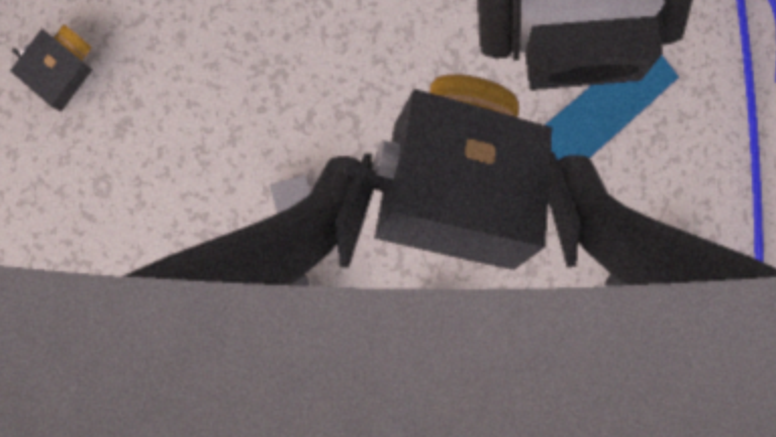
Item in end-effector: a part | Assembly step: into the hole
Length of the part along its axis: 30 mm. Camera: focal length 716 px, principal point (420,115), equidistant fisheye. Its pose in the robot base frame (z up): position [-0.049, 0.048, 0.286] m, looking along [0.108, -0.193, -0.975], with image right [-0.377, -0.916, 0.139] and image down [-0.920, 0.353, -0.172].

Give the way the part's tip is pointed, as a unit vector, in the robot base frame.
[0.78, -0.52, -0.34]
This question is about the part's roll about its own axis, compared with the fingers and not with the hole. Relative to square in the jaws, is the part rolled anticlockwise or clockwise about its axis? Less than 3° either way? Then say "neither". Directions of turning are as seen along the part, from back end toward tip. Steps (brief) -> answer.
Across its tip, its midline runs from (434,80) to (515,103)
Square in the fingers, that would run from (432,88) to (519,95)
So it's rolled about 20° clockwise
Answer: Clockwise
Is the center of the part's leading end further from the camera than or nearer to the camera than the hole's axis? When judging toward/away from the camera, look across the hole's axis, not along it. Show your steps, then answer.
Tip at (475,92), hole at (593,74)
Gap along the axis ≈ 4.4 mm
Pushed straight in, it lands at (473,69)
Its miss has a component of 20.0 px nearer to the camera
Scale that way ≈ 1.48 px/mm
Offset = 20.0 / 1.48 = 13.5 mm
Answer: Nearer
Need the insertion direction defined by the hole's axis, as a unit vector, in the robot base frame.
[0.95, -0.32, -0.08]
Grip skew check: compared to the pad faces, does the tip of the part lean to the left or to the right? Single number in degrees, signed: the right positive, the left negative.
6
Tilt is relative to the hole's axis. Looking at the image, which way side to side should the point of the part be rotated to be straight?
Left
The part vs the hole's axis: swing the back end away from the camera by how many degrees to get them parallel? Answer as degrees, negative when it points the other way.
20
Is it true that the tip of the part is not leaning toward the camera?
Yes
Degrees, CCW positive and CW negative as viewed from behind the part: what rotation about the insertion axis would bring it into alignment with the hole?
20°
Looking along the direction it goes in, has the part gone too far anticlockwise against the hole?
No
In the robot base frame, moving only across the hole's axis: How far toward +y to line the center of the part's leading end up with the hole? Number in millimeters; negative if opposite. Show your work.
Move to the right ≈ 22.9 mm, along [-0.28, -0.91, 0.32]
Move further from the camera ≈ 13.5 mm, along [-0.17, -0.28, -0.94]
y: 22.9 × -0.91 + 13.5 × -0.28 = -24.6 mm
Answer: -24.6
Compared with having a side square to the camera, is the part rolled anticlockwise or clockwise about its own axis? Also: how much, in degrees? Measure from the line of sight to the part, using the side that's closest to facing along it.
Clockwise, 17°
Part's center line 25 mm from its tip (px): (461,217)
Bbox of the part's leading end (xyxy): [432, 73, 517, 109]
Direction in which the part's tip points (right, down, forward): [0.13, -0.84, 0.52]
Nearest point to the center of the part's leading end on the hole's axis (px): (596,95)
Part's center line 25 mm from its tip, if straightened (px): (488,229)
